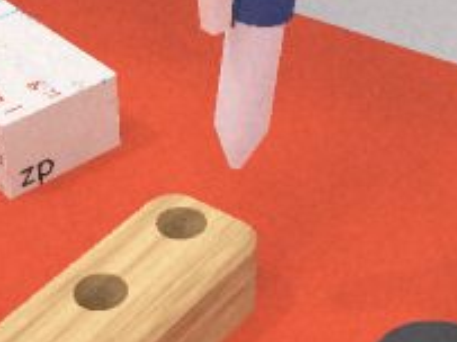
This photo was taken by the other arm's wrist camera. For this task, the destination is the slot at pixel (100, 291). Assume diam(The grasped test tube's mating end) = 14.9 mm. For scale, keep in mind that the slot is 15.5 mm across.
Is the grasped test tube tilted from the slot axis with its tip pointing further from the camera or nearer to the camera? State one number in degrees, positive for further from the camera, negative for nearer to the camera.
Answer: -2
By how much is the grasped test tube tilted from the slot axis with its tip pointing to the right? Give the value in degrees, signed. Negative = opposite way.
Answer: -6
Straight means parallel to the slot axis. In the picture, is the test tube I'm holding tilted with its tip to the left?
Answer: Yes
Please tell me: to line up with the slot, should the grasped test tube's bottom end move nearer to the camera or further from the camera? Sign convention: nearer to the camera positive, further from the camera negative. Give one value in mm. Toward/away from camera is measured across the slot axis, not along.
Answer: 14.6
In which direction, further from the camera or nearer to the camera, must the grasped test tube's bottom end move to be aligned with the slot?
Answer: nearer
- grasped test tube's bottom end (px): (235, 165)
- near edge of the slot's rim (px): (100, 310)
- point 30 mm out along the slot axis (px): (93, 208)
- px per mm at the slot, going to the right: 3.6
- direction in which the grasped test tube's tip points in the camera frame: [-0.13, 0.83, 0.54]
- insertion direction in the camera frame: [-0.03, 0.81, 0.58]
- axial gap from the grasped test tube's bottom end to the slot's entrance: 31.7 mm
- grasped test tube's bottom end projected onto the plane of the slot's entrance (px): (235, 250)
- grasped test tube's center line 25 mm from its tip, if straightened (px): (236, 90)
